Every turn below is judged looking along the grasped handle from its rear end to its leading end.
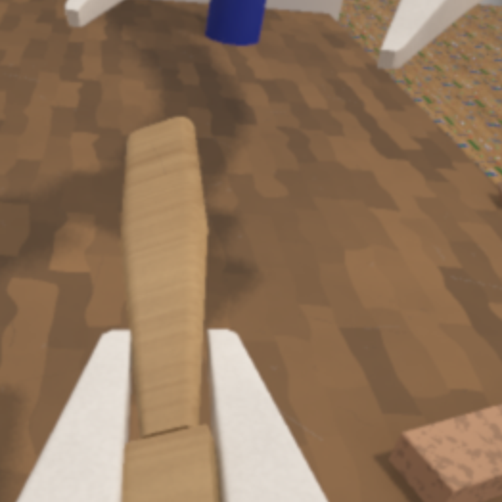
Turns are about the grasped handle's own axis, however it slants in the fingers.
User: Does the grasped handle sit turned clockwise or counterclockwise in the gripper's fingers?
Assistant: counterclockwise
